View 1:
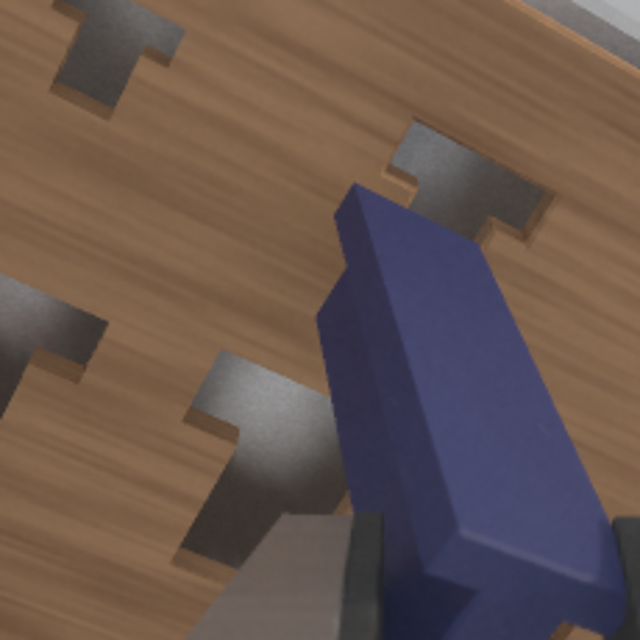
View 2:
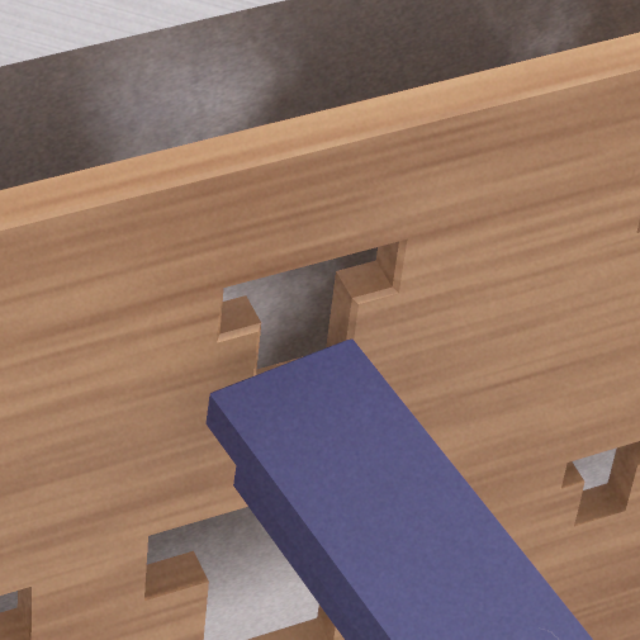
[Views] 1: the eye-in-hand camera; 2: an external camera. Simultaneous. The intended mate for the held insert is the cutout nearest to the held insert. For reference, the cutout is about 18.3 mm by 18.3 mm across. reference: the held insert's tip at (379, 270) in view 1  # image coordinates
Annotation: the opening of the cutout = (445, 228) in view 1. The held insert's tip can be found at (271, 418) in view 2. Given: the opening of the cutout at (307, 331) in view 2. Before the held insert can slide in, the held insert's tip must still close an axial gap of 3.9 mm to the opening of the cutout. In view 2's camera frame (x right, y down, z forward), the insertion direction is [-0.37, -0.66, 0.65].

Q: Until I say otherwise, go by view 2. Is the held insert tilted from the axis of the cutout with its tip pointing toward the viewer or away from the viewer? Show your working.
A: If it were straight, the held insert would be seen about 55° from end-on
It's seen about 59° from end-on
Its back end leans 59 - 55 = 4° away from the viewer, so its tip points toward the viewer
So: toward
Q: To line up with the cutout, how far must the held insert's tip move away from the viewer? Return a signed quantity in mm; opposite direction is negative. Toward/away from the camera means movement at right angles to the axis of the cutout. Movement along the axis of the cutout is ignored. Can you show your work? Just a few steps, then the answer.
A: View 2: tip at (271, 418), cutout at (307, 331)
View 1: tip at (379, 270), cutout at (445, 228)
Let g be the gap along the axis, d the offset away from view 2's camera, and s the offset to the right in view 2
s ≈ -7.2 mm
In view 2 it looks 5.5 mm out along the axis: 0.81 g + 0.59 d + 0.01 s = 5.5
In view 1 it looks 3.1 mm out along the axis: 0.38 g + 0.88 d + 0.28 s = 3.1
Solving: g = 3.9 mm, d = 4.1 mm
So: -4.1
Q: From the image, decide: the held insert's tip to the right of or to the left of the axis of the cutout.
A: left
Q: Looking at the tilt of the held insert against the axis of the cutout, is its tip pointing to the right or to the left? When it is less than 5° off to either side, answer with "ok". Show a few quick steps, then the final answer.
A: Tip at (271, 418)
20 mm back along its center line: (382, 565)
If it were straight, that would be at (356, 574)
The difference has a component of 26.5 px to the right
At about 10.76 px/mm, that's 26.5 / 10.76 = 2.5 mm
Its back end leans asin(2.5 / 20) = 7° that way, so its tip points to the left
So: left
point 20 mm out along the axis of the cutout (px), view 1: (460, 304)
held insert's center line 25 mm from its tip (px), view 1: (417, 396)
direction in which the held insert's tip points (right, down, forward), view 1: [-0.19, -0.49, 0.85]
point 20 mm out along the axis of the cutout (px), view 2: (394, 483)
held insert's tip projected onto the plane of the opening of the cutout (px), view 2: (255, 389)
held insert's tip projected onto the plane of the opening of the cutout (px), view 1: (378, 256)
